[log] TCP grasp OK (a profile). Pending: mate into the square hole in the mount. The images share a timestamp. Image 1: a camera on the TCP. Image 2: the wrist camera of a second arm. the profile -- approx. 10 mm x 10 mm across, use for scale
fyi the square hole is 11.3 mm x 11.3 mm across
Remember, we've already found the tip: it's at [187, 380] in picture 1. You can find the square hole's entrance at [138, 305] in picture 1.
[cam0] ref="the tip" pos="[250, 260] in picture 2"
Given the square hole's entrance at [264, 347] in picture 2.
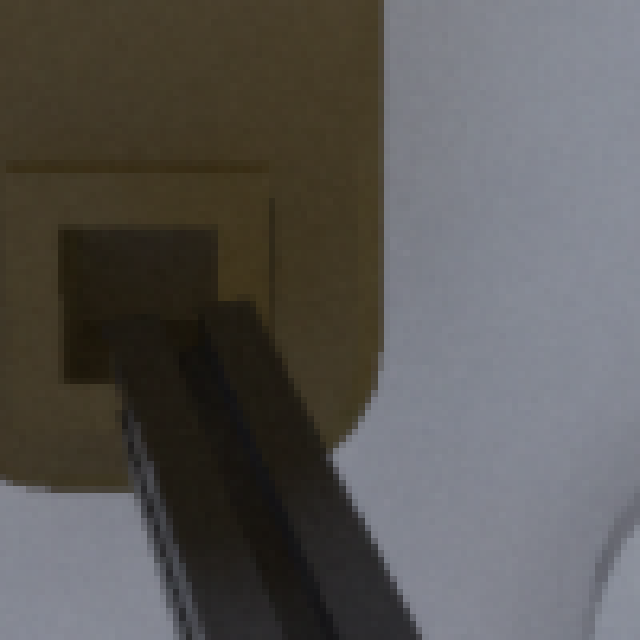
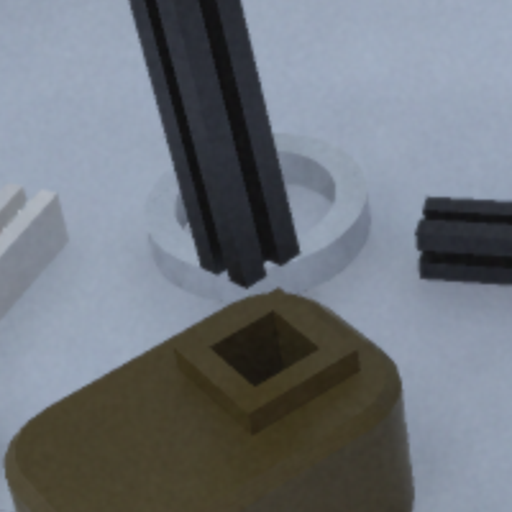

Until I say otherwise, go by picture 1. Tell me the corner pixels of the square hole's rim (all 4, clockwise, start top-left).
[56, 226], [216, 225], [219, 383], [62, 383]
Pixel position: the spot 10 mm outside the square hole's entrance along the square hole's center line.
[130, 337]
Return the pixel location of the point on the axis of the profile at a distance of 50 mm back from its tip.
[275, 606]
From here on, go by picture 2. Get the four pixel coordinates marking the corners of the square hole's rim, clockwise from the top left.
[208, 347], [273, 310], [320, 348], [254, 387]
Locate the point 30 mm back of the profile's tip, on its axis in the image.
[202, 69]
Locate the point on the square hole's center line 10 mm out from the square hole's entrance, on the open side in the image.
[254, 293]
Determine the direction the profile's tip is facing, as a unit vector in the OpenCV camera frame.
[0.20, 0.85, 0.49]
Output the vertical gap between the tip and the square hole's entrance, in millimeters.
12 mm
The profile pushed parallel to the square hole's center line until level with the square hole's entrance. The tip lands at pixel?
[262, 326]
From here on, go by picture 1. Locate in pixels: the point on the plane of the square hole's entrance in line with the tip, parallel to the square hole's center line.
[194, 339]
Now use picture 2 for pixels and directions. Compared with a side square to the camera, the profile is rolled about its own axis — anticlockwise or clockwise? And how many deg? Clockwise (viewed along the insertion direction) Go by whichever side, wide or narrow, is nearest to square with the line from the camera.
Anticlockwise, 33 degrees
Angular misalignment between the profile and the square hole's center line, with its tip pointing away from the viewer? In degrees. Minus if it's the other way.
-7
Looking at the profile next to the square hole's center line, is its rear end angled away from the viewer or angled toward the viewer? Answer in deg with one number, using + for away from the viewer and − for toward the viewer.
7
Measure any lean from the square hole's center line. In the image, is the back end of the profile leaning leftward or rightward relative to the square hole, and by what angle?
Leftward, 4°
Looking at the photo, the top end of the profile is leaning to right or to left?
left
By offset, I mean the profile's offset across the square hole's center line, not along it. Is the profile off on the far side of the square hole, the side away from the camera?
Yes
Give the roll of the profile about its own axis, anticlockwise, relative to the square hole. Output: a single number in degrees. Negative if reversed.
7
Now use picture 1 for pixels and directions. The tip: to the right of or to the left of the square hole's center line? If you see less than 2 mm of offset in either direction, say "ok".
Right
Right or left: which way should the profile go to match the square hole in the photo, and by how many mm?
Left, 4 mm
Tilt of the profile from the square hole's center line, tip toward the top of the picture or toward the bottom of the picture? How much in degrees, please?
0 degrees
